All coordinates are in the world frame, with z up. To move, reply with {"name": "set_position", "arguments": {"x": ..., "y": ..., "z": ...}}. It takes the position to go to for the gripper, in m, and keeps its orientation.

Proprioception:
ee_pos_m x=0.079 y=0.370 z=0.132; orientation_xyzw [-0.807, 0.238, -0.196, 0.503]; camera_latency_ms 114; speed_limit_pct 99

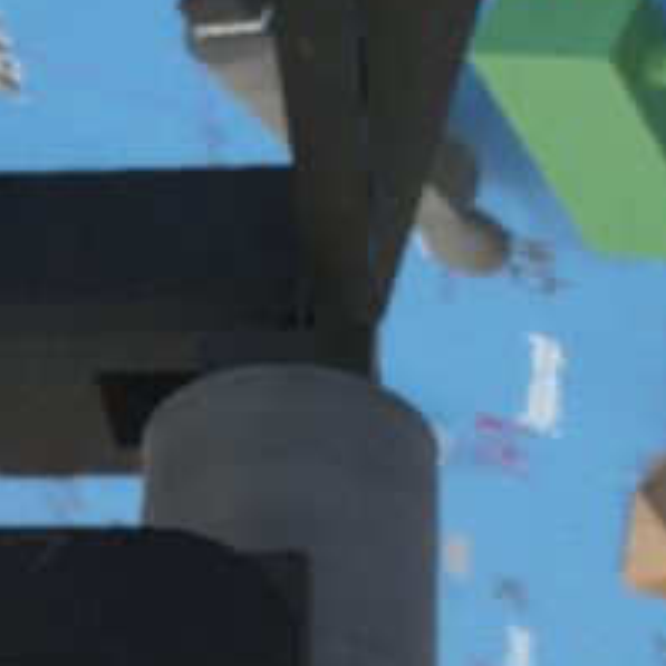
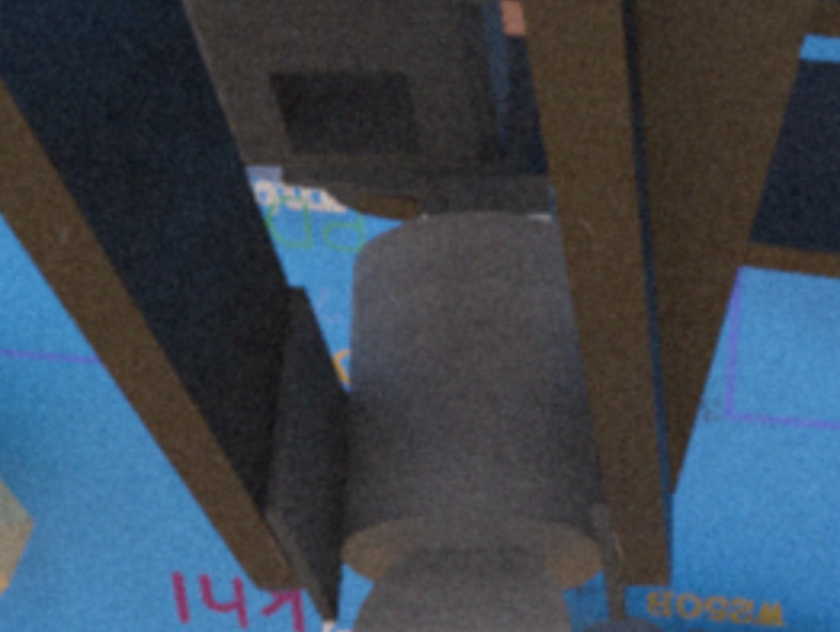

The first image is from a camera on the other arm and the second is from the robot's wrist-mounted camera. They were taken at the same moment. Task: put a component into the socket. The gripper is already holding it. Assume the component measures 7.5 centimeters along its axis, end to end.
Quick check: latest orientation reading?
[-0.807, 0.238, -0.196, 0.503]
